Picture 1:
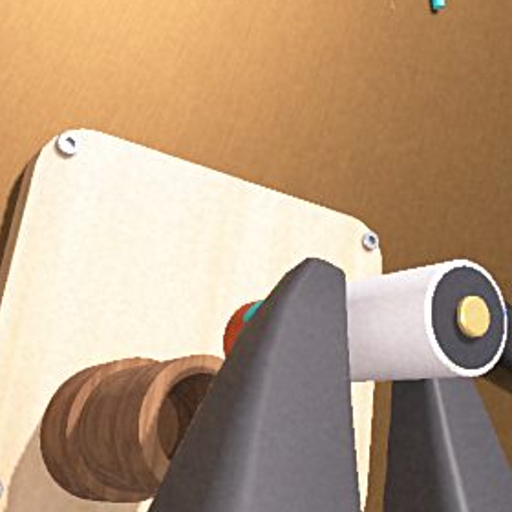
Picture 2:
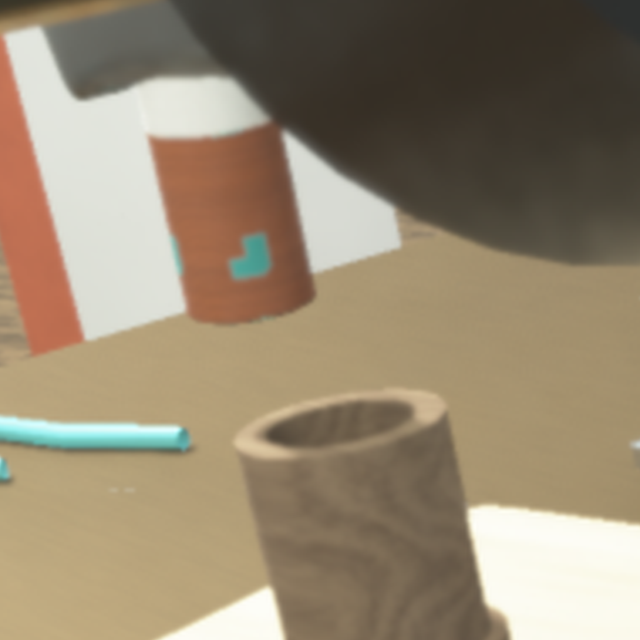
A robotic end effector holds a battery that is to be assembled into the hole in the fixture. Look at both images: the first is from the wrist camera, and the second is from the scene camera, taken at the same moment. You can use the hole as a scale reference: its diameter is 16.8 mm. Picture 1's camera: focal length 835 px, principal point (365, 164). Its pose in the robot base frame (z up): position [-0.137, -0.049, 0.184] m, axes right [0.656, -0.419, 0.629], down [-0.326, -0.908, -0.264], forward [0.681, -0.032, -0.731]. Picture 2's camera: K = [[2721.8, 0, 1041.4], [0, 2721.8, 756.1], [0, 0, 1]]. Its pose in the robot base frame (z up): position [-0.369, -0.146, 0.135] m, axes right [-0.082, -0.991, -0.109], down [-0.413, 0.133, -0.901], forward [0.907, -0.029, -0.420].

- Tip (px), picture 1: (259, 343)
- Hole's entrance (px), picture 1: (202, 422)
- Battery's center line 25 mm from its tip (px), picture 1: (348, 332)
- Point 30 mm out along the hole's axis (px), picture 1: (302, 415)
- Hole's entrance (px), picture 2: (340, 422)
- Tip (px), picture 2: (252, 306)
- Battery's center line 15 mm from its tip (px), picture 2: (224, 175)
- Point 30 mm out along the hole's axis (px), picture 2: (279, 154)
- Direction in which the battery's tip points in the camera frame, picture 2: [0.08, 0.89, 0.45]
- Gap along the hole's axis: 11.9 mm
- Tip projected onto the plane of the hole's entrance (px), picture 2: (276, 407)
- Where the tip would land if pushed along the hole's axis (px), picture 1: (223, 350)
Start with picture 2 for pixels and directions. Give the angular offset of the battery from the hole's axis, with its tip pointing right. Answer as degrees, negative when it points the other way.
-1
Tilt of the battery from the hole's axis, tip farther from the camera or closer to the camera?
Farther
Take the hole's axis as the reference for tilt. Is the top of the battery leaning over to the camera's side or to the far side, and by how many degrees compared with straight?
To the camera's side, 2 degrees.
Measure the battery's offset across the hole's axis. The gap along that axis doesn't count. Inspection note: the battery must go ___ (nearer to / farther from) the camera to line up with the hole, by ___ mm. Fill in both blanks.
Nearer to, 11.2 mm
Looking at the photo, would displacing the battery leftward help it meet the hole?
No
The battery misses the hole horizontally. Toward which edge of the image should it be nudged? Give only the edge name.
right
